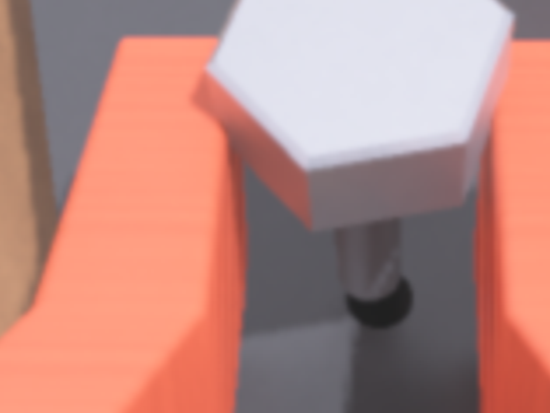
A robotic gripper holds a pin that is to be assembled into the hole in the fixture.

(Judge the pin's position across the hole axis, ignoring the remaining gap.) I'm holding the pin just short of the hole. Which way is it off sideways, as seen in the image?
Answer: Left.
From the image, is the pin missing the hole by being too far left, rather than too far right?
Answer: Yes
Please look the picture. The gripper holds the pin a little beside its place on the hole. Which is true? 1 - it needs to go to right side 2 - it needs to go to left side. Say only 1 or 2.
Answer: 1
